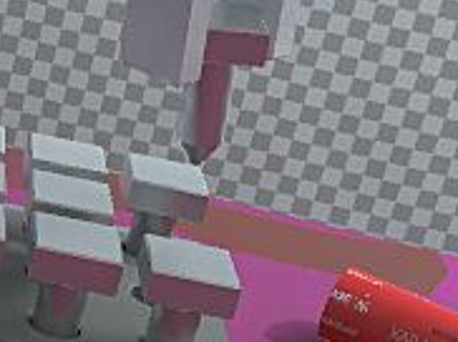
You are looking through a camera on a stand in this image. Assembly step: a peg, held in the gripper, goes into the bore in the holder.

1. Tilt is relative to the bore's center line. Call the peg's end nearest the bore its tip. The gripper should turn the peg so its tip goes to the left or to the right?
So the tip goes to the left.
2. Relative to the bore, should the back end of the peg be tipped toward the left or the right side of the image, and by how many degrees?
Toward the right side, 5.9 degrees
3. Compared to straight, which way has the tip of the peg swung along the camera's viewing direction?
Away from the camera
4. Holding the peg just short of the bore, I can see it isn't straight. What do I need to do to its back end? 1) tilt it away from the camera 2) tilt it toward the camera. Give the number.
1
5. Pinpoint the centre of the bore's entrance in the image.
(155, 295)
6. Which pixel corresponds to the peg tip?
(195, 163)
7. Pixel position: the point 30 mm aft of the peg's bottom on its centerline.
(217, 29)
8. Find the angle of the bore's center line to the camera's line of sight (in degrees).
65.8°
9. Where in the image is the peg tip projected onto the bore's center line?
(193, 162)
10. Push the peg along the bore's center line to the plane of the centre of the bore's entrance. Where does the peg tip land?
(157, 296)
